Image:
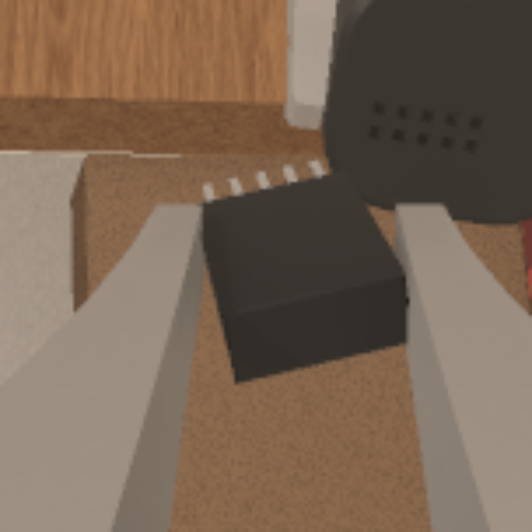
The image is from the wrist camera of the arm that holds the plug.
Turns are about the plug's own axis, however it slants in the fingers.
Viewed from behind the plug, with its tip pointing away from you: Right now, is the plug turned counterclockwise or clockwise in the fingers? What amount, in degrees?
Counterclockwise, 10°
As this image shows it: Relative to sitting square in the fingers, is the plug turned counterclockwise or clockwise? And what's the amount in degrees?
Counterclockwise, 10°
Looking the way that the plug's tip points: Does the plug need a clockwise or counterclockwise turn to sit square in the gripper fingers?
Clockwise
